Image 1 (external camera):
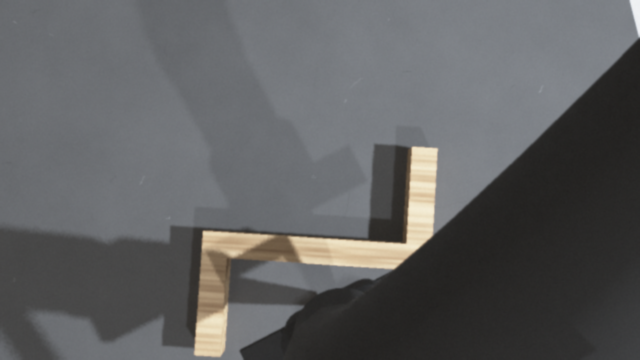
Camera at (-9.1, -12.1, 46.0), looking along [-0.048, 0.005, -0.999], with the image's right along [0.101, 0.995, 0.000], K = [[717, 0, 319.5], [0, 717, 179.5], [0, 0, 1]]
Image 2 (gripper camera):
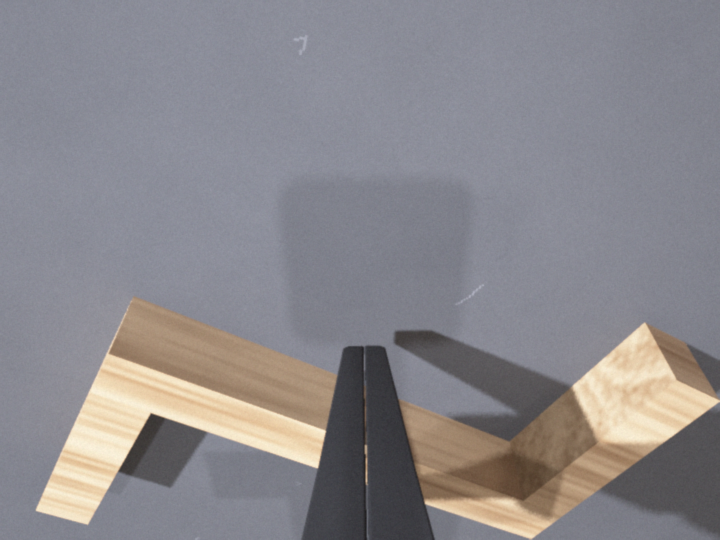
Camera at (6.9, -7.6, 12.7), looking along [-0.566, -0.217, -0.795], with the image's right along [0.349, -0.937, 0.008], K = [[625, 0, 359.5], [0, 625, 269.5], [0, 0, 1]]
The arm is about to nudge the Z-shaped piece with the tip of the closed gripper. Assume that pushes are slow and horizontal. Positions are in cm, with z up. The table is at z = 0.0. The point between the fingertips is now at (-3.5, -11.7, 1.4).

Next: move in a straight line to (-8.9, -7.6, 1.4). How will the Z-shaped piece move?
It slides, and turns counterclockwise by about 20° (seen from above).
